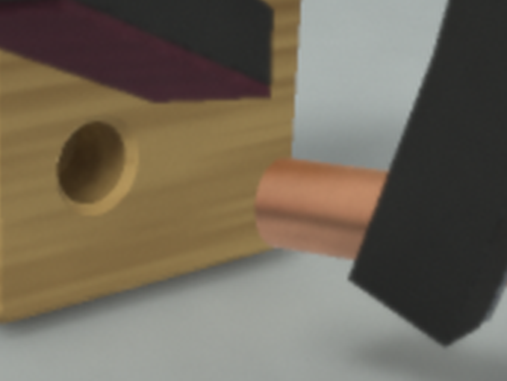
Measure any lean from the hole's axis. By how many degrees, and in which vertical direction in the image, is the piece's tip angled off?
10° down
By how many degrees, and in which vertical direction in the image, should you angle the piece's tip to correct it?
10° up
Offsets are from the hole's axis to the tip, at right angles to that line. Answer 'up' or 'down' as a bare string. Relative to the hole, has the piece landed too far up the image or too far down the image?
up
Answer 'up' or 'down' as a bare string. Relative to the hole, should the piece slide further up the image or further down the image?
down
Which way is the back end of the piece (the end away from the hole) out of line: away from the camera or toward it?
Away from the camera
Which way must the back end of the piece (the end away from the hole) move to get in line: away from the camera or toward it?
Toward it
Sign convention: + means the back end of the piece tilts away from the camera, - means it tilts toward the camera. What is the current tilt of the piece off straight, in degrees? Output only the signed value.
+7
